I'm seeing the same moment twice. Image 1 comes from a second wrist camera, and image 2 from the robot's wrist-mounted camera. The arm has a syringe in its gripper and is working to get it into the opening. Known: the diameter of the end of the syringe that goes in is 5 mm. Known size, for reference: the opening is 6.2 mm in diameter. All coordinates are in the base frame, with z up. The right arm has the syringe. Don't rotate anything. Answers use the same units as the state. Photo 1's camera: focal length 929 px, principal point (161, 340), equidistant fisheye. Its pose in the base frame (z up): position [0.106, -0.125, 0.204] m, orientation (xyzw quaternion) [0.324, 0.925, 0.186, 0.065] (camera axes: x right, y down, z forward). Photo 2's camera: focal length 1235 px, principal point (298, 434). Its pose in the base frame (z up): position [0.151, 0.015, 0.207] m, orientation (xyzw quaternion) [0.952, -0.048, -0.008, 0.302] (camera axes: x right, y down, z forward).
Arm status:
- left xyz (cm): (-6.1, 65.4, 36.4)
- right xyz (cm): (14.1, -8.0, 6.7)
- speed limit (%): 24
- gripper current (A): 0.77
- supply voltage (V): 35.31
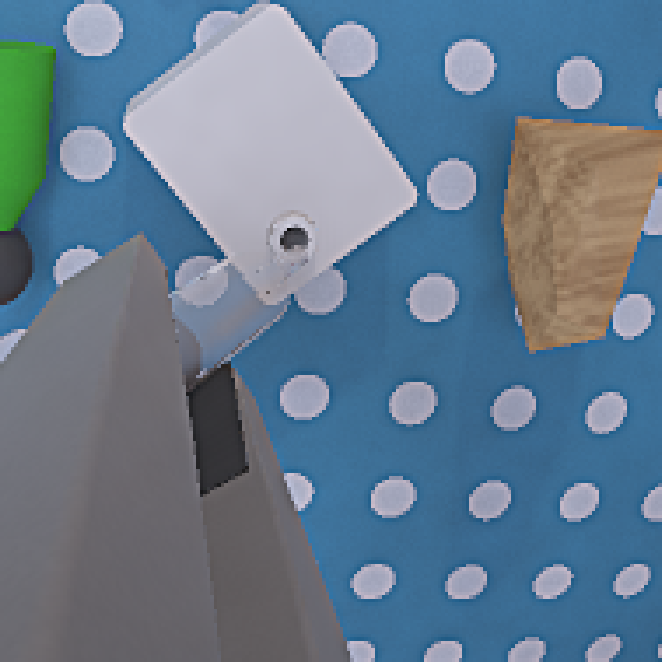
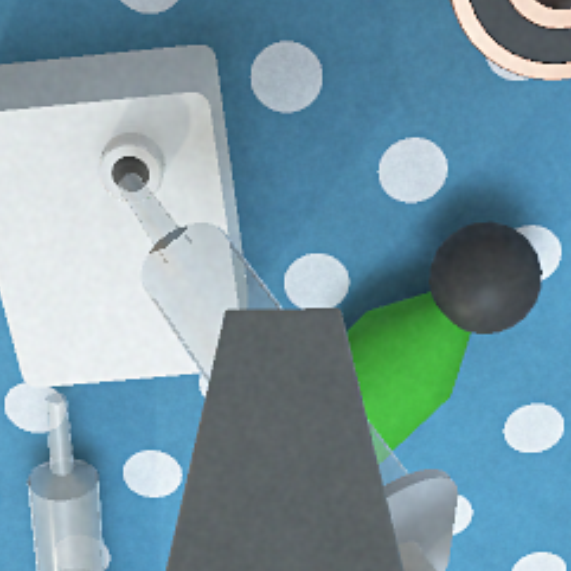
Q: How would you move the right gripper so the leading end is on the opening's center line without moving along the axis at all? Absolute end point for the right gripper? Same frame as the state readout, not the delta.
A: (14.0, -8.1, 6.7)
